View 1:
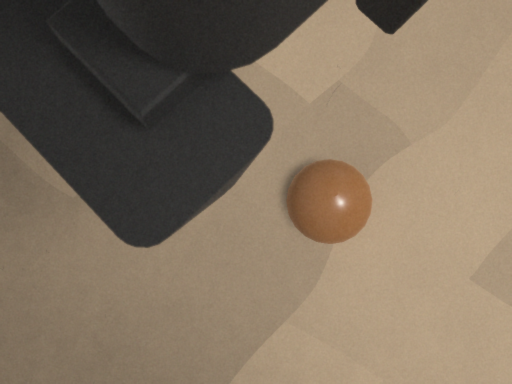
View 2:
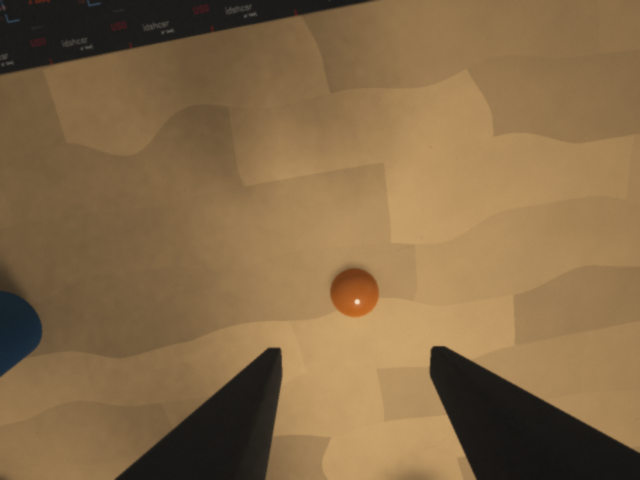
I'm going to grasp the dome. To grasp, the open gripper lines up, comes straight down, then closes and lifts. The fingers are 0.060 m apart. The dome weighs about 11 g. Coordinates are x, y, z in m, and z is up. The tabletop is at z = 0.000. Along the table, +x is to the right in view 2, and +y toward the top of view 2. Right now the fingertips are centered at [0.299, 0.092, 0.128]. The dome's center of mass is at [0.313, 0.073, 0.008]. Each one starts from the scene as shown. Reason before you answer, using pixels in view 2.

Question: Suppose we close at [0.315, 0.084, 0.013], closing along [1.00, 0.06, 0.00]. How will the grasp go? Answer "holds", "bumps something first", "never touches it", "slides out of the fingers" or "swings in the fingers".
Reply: Open fingertips: [321, 287] and [397, 283]
Their height above the table: 0.013 m
Way in: clear.
The fingers overlap it by 0.008 m from their tips.
They meet a corner or a slope.
That's too steep for friction to hold.
Answer: slides out of the fingers

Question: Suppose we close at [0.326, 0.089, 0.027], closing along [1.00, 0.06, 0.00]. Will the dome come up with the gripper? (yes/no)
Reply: Open fingertips: [335, 287] and [416, 283]
Their height above the table: 0.027 m
Way in: clear.
Between the pads: nothing. They close 0.008 m short of it.
Answer: no
